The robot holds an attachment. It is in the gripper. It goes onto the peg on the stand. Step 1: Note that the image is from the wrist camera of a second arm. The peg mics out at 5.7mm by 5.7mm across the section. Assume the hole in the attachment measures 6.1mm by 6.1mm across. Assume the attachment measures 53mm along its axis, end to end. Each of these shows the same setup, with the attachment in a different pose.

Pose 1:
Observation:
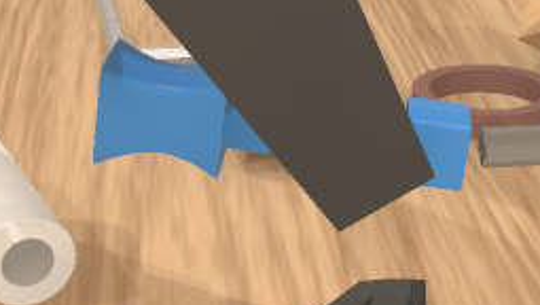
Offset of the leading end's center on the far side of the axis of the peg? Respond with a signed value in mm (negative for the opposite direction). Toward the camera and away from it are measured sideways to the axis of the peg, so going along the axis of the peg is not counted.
-1.8
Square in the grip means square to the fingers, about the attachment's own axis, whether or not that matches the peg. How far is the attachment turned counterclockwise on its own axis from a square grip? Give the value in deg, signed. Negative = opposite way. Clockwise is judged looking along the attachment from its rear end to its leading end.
-1
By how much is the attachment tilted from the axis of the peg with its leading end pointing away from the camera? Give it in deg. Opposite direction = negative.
-6
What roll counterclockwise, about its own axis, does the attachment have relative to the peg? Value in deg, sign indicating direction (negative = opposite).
0
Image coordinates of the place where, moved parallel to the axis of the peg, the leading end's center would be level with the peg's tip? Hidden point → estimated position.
(484, 146)

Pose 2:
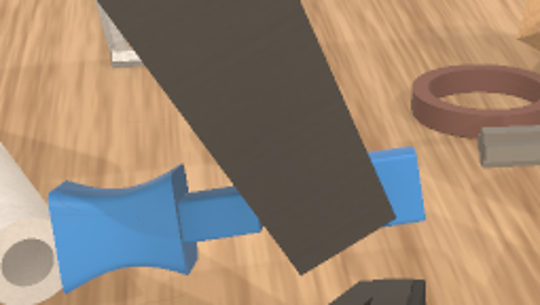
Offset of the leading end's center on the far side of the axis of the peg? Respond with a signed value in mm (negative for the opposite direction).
2.1
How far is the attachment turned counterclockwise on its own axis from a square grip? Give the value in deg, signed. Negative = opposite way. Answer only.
0
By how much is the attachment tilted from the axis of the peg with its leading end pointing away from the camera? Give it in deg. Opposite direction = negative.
-8
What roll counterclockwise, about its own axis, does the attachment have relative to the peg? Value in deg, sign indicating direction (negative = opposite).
17
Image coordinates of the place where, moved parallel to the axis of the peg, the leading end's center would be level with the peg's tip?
(480, 179)

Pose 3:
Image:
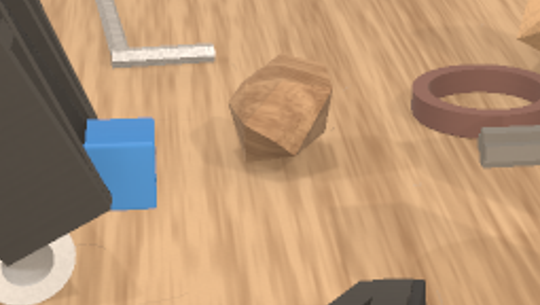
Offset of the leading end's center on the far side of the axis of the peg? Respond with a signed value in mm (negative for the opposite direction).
0.0
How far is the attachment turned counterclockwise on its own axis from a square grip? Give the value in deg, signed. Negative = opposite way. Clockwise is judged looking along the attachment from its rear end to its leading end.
0
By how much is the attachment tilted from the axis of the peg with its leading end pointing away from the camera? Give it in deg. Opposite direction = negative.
0
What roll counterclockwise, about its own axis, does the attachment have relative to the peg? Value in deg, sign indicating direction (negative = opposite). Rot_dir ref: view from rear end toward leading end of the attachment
0
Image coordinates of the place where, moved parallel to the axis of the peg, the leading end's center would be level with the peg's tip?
(481, 147)

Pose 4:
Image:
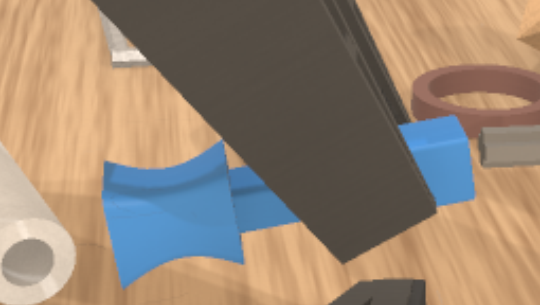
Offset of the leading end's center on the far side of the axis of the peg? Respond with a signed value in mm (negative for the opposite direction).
1.7
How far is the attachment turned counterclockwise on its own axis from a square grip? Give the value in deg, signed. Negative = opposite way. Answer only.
-1
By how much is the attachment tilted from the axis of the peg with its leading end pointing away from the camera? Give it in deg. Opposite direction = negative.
-4
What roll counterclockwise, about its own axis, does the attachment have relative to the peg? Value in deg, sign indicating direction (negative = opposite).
0
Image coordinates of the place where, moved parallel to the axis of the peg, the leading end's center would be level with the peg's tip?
(479, 155)

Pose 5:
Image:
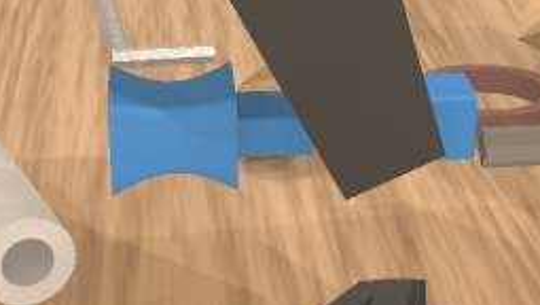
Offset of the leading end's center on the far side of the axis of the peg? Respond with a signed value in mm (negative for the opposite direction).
1.6
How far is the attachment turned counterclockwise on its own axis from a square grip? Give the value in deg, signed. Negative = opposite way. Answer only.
-8
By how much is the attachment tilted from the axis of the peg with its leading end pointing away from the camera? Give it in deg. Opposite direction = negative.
0
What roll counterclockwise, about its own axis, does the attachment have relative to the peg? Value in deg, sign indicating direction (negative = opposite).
-2
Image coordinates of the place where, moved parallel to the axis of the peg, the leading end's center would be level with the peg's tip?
(478, 114)

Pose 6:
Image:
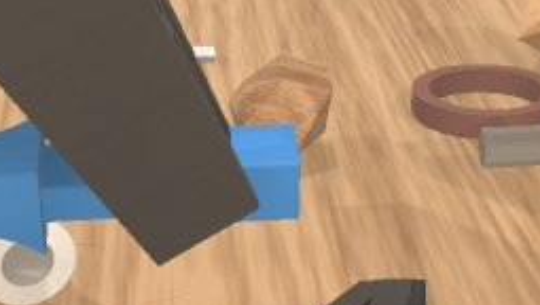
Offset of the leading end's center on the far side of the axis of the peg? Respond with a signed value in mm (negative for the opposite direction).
-1.3
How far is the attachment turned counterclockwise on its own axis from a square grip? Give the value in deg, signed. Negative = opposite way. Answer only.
-22
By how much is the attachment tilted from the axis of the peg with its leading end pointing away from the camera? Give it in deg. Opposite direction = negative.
0
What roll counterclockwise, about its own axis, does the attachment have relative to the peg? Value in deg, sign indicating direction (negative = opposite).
-13
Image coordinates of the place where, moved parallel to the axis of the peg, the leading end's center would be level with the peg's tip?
(484, 162)

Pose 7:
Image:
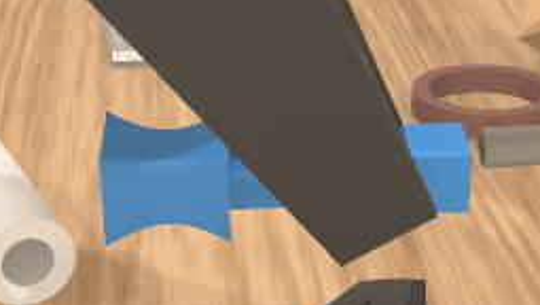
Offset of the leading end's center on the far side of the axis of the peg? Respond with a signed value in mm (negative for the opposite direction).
1.1
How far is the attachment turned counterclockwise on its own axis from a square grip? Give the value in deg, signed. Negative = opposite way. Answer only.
0
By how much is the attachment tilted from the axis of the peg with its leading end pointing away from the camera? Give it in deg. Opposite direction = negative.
-3
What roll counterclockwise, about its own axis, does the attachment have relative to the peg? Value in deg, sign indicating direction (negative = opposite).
-6
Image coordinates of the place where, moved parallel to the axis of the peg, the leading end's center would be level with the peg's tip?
(481, 166)

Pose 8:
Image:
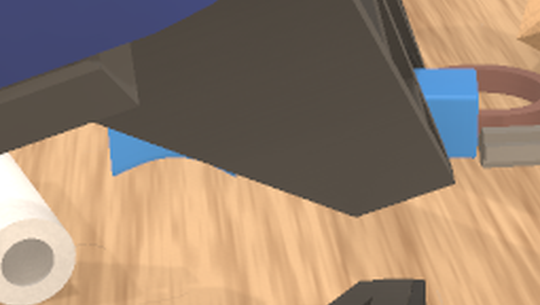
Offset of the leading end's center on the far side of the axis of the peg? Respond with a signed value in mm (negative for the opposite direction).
-2.0
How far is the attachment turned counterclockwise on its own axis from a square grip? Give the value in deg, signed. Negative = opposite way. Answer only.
33
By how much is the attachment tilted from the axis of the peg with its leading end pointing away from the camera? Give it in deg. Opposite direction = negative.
-9
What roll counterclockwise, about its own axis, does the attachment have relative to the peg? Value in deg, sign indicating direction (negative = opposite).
-5
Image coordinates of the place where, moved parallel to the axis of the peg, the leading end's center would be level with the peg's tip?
(483, 113)
